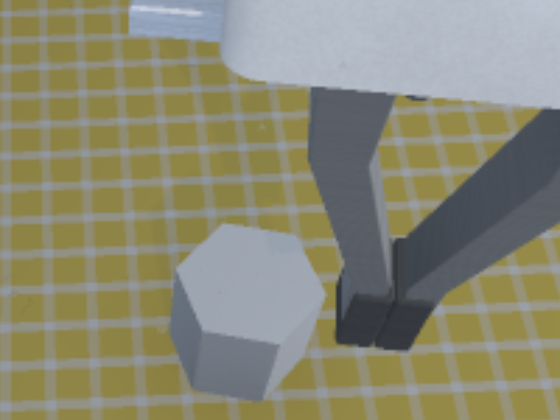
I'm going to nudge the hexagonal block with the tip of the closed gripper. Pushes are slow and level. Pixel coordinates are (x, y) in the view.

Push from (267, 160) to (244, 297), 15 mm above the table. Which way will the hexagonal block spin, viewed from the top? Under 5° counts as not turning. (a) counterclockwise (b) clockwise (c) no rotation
c
